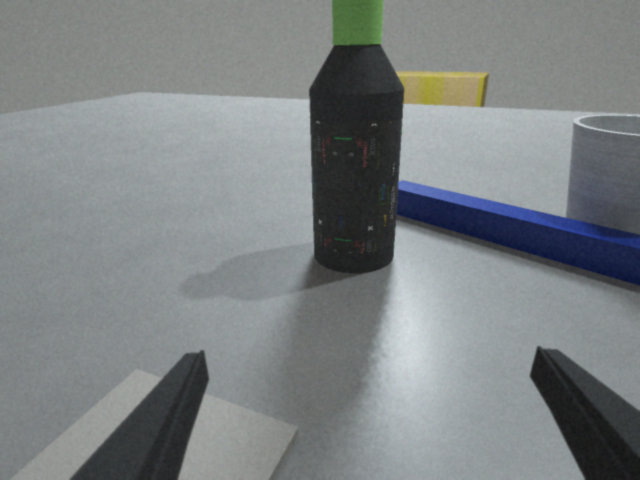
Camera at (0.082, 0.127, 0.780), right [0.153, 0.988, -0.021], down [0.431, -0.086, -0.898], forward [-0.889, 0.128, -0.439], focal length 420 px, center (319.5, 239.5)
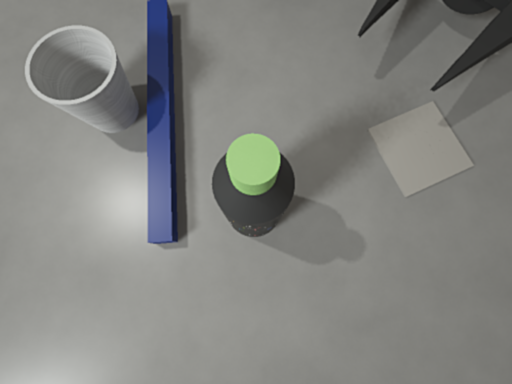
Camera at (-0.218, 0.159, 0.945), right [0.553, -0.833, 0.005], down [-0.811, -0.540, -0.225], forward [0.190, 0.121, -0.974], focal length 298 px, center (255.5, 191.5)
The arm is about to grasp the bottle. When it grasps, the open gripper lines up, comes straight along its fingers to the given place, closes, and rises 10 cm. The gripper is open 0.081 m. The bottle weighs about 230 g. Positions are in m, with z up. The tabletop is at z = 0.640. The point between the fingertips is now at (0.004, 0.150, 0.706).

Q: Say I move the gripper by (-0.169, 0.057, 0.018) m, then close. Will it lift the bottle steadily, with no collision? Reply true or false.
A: false

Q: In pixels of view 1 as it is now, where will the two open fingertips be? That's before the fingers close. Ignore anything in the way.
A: (323, 136) and (457, 133)

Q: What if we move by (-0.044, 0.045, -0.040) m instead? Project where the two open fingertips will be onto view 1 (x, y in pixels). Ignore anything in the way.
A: (344, 352) and (549, 349)

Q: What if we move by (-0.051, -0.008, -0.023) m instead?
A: (206, 319) and (420, 316)
